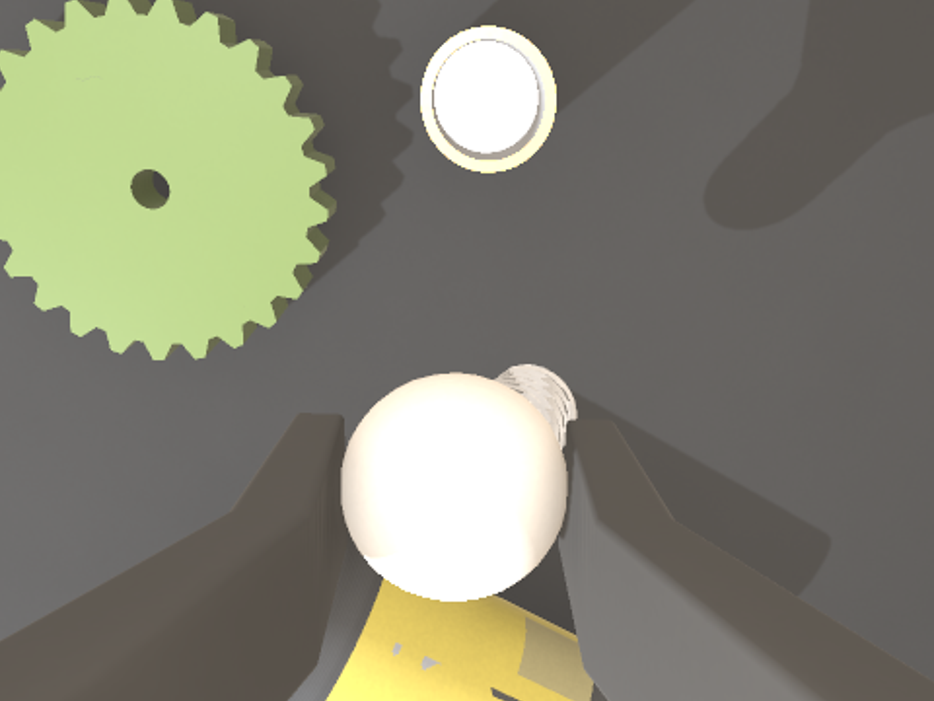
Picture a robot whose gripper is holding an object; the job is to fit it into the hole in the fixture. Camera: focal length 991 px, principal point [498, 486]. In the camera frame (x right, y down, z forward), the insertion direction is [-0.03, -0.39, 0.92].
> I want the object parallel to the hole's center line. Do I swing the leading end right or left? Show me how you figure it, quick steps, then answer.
Leading end at [532, 409]
30 mm back along its center line: [455, 486]
If it were straight, that would be at [548, 492]
The difference has a component of 92.8 px left
At about 8.55 px/mm, that's 92.8 / 8.55 = 10.9 mm
Its rear end leans asin(10.9 / 30) = 21° that way, so its leading end points right
=> Left

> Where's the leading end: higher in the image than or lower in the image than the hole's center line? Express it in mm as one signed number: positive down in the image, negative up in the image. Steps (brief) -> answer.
Leading end at [532, 409], hole at [488, 101]
Gap along the axis ≈ 7.1 mm
Pushed straight in, it lands at [529, 394]
Its miss has a component of 292.9 px down in the image
Scale that way ≈ 7.11 px/mm
Offset = 292.9 / 7.11 = 41.2 mm
=> +41.2

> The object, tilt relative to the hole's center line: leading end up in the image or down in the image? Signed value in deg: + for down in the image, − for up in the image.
0
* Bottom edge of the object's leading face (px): [531, 453]
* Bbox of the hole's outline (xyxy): [431, 39, 545, 160]
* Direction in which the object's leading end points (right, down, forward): [0.33, -0.37, 0.87]
